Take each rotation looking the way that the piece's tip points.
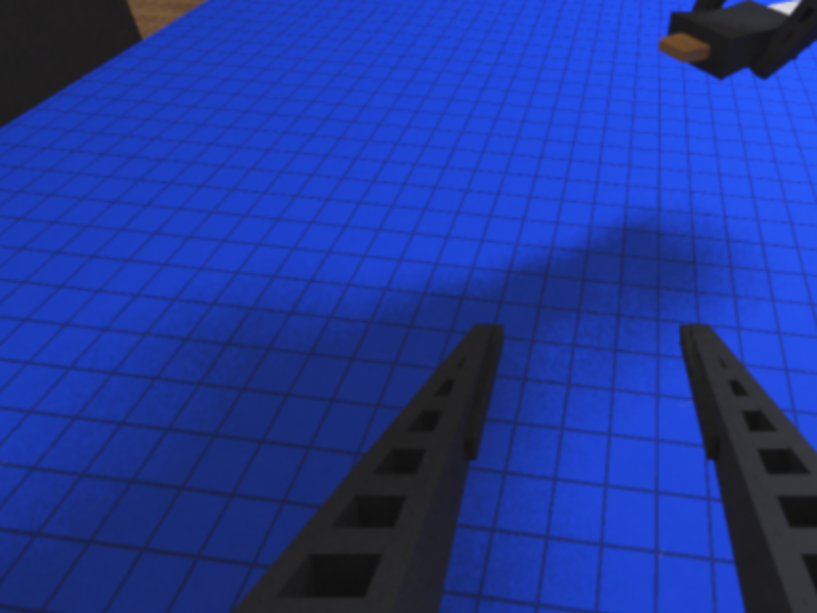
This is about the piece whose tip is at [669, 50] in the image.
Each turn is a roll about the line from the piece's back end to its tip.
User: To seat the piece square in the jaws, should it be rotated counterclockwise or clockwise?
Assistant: Counterclockwise
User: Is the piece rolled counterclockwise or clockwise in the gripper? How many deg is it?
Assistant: Clockwise, 15.2°
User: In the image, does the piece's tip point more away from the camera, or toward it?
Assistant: Toward
